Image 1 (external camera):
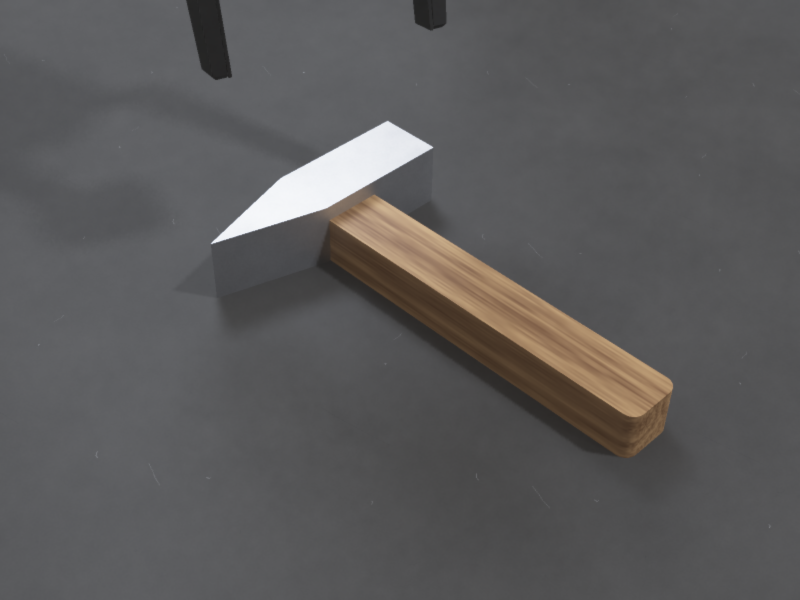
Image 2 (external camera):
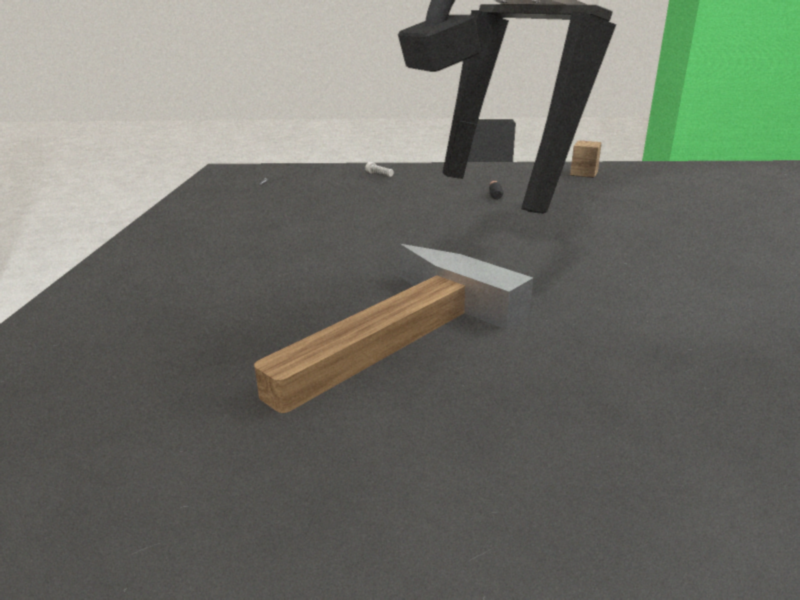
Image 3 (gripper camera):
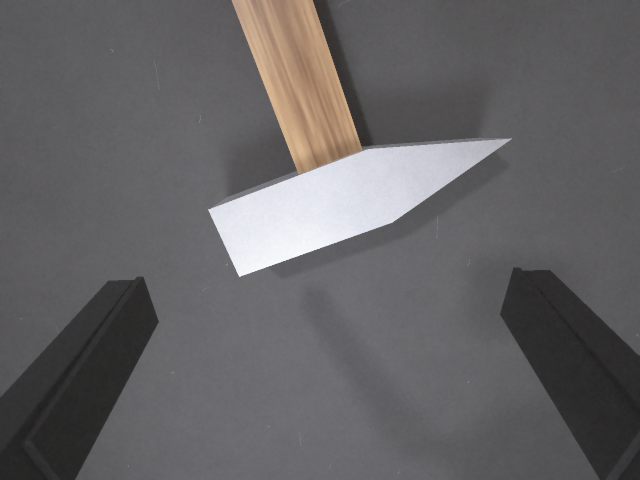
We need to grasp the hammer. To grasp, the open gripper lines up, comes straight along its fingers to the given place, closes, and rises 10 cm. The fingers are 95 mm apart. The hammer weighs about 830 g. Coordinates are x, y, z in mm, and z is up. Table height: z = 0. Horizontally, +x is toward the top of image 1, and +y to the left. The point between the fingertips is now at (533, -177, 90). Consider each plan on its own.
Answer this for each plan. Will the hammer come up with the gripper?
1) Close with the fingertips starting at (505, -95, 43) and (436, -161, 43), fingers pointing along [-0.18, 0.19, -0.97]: No
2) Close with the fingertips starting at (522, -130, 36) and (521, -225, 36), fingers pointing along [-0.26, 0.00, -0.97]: No
